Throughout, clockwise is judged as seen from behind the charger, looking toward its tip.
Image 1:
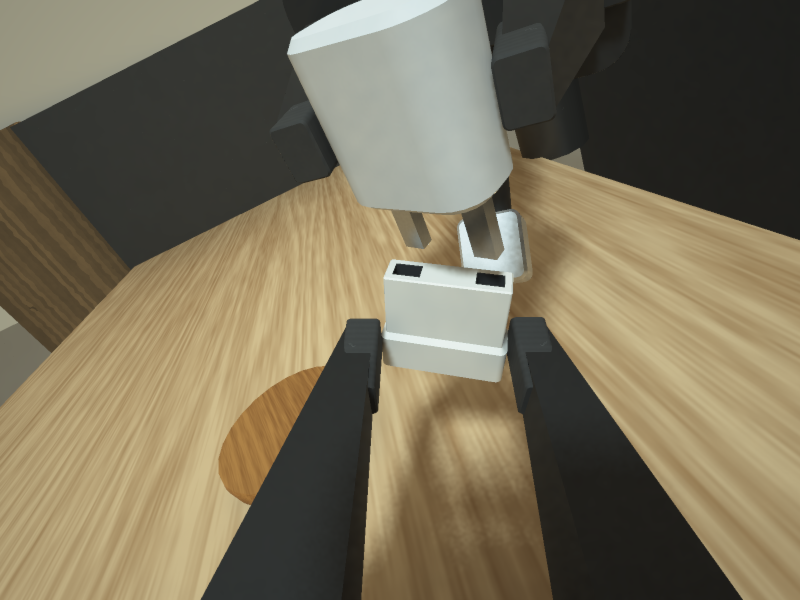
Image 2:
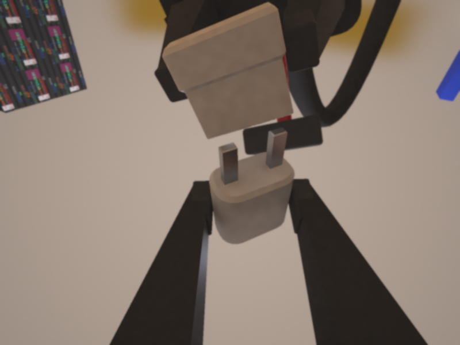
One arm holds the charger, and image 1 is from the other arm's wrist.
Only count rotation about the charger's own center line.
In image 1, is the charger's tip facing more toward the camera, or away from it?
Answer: away

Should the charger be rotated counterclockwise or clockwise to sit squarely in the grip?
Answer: counterclockwise
